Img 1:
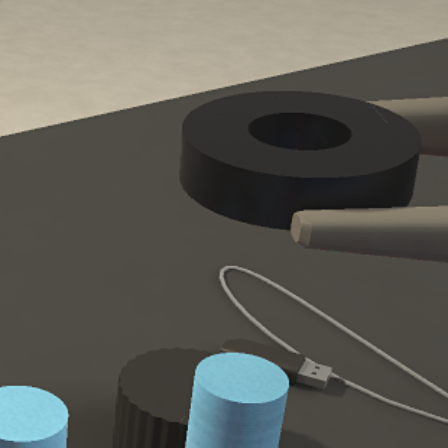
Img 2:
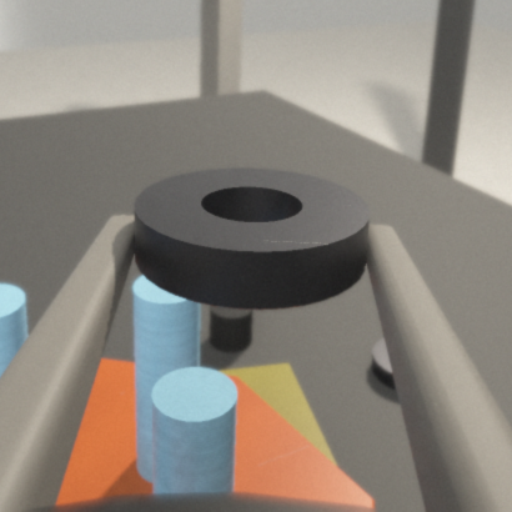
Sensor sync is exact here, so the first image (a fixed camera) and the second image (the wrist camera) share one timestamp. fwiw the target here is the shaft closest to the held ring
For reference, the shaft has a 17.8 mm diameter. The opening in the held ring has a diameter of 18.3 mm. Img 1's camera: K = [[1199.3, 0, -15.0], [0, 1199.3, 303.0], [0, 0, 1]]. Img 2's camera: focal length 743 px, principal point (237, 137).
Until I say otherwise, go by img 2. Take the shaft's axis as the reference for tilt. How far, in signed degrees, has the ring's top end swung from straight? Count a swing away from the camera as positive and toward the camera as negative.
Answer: +3°

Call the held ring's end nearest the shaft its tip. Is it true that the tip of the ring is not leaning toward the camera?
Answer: No

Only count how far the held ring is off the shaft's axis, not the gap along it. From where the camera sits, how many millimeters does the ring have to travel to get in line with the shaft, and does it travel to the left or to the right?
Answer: 10 mm, to the left

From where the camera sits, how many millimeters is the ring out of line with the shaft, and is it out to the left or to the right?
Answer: 10 mm, to the right

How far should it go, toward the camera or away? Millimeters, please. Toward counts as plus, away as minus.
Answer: -8 mm
